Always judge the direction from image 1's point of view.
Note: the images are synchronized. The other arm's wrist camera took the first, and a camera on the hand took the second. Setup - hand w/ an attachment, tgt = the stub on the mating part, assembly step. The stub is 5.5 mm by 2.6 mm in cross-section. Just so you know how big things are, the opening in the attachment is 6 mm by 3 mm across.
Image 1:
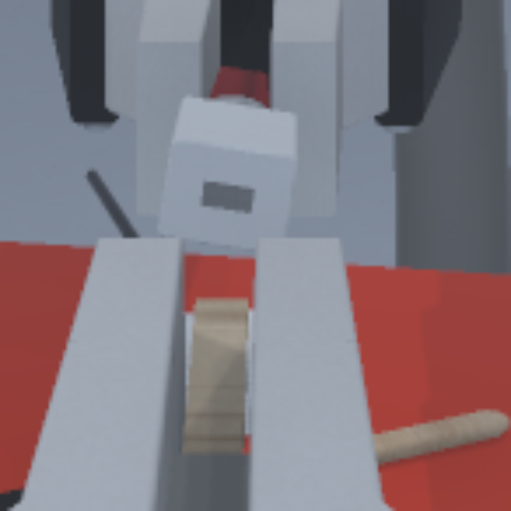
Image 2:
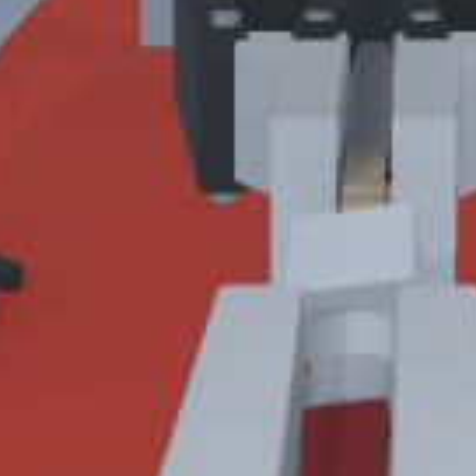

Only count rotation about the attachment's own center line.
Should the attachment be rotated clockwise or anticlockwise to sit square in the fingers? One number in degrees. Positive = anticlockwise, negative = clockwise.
8.9

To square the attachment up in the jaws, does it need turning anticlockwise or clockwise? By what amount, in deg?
8.9° anticlockwise
